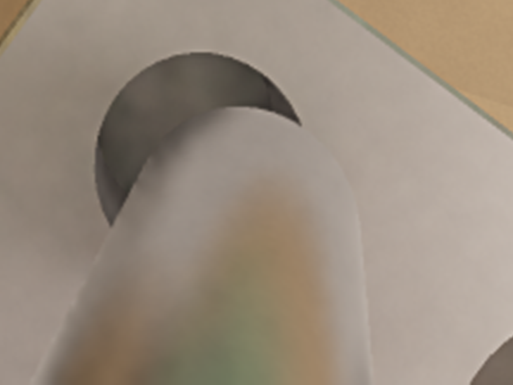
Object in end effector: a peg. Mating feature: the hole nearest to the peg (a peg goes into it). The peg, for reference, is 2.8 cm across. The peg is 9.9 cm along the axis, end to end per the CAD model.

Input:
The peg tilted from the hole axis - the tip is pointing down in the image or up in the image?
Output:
up

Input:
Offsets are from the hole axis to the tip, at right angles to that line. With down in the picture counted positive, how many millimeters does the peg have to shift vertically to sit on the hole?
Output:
-4 mm

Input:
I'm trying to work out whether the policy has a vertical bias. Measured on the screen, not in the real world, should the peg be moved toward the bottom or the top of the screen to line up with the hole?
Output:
Top

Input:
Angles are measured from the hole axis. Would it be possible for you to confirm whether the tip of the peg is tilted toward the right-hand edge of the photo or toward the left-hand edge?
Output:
It is tilted toward the right-hand edge.

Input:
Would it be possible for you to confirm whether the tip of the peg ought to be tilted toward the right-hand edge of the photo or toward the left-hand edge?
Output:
It ought to be tilted toward the left-hand edge.
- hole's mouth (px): [202, 165]
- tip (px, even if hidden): [245, 218]
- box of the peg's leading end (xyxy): [151, 119, 342, 320]
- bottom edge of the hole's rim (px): [204, 283]
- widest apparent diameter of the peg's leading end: 206 px
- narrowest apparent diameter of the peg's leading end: 186 px
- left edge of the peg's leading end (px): [151, 212]
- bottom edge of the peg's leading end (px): [249, 320]

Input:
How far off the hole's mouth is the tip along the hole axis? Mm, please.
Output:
Hard to tell when looking along the axis: probably 0 to 12 mm. A look from the side would help.
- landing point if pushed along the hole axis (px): [237, 201]
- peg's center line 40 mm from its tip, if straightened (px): [299, 334]
